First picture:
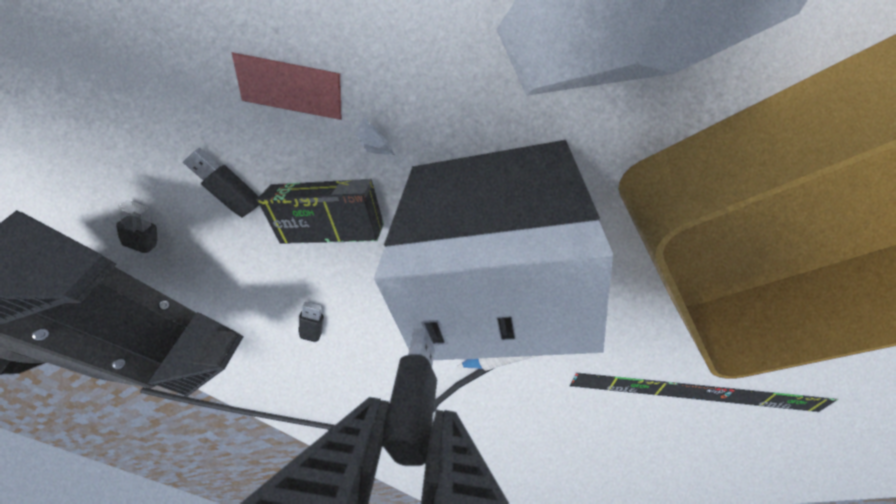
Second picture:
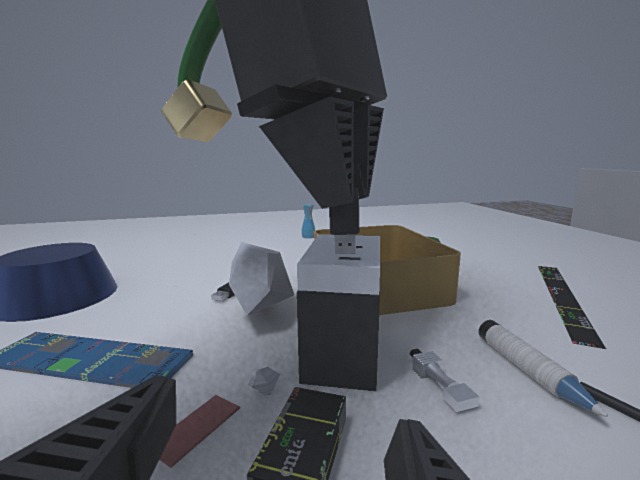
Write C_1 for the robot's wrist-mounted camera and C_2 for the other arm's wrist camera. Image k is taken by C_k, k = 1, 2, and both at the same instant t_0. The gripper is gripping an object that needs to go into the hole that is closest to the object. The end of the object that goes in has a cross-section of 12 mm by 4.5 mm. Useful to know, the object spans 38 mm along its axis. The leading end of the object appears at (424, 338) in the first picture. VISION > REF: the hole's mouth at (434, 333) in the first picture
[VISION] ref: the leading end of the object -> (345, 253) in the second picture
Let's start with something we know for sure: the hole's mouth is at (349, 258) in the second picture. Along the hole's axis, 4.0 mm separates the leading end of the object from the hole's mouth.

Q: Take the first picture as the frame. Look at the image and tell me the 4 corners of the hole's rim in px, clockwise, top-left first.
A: (423, 322), (437, 321), (445, 343), (432, 343)
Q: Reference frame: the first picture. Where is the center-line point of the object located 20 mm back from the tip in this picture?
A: (415, 392)
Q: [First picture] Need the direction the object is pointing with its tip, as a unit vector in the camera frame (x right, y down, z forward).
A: [0.10, -0.61, 0.79]
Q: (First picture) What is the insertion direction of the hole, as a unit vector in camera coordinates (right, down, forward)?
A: [0.10, -0.64, 0.76]
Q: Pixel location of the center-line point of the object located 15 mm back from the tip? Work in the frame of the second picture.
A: (344, 227)
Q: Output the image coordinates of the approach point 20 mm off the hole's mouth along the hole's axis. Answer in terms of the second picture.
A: (350, 225)
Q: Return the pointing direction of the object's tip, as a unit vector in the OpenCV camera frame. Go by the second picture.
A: [0.05, 0.97, 0.24]
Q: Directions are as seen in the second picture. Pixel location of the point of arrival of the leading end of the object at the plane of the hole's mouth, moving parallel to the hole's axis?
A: (345, 259)
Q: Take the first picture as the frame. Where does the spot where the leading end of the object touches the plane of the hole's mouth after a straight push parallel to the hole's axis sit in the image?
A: (426, 329)
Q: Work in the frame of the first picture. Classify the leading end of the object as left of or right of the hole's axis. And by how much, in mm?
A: 3 mm left
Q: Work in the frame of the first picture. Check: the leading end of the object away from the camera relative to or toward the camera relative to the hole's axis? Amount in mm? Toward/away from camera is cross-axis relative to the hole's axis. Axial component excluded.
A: 1 mm toward
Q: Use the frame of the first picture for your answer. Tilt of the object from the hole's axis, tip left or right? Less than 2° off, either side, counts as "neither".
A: neither
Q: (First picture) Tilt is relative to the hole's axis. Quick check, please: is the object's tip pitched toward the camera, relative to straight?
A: No
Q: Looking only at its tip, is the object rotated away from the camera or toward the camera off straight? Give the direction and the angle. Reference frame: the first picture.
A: Away from the camera, 2°
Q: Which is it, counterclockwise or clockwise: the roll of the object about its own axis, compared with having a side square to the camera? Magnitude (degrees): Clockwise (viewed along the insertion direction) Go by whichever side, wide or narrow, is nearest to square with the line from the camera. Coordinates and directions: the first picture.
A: 23° counterclockwise
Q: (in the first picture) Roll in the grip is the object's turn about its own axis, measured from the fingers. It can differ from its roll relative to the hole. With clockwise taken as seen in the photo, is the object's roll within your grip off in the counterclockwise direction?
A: Yes
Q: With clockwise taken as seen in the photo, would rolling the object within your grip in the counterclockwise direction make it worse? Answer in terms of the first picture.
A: Yes
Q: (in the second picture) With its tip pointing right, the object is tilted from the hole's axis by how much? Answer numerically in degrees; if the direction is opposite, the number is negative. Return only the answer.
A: 2
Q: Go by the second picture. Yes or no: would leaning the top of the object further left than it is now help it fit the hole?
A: no
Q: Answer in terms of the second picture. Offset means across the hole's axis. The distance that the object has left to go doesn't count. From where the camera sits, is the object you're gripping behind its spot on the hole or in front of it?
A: In front
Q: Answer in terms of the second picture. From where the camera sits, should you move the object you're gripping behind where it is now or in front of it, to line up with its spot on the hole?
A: Behind
